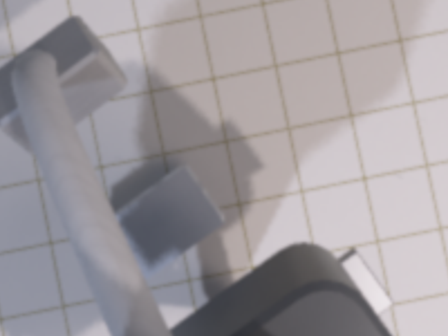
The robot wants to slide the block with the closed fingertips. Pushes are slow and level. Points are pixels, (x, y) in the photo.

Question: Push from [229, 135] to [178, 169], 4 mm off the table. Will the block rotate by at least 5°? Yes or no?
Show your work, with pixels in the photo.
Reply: In the photo, it goes mostly left.
The center of mass is at [163, 221].
The push's line passes above the center of mass.
Pushing left, above the center of mass, turns it counterclockwise.
Answer: Yes
